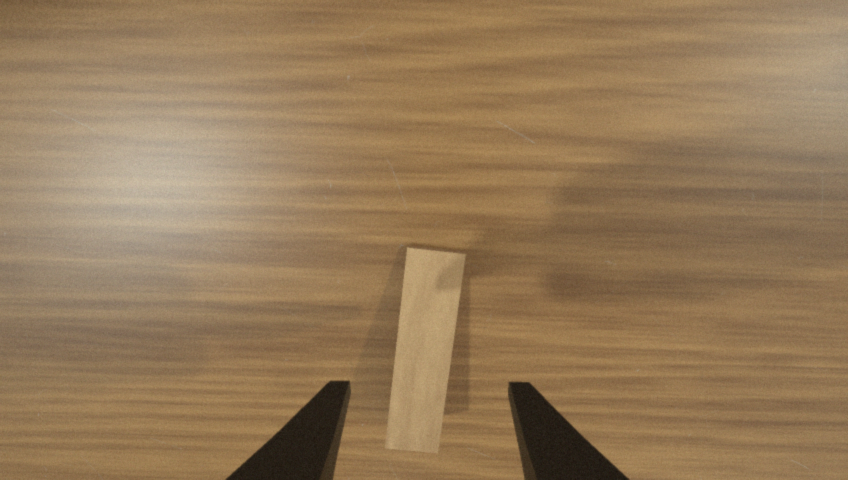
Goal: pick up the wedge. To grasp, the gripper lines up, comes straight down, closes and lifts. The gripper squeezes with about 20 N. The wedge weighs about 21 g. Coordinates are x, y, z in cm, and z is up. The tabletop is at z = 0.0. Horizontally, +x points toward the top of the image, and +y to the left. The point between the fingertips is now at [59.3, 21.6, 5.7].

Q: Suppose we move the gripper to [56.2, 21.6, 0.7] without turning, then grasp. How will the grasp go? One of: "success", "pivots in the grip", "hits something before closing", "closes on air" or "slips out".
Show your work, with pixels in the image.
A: Open fingertips: [373, 363] and [488, 364]
Their height above the table: 0.7 cm
Way in: clear.
The fingers overlap it by 0.9 cm from their tips.
Width at the pads: 2.6 cm
Once gripped, the pads press on it about 5° from head-on.
Weight: about 21 g
Center of mass: [420, 370], 0.3 cm horizontally from the middle of where it's gripped
The pads can hold that.
Answer: success
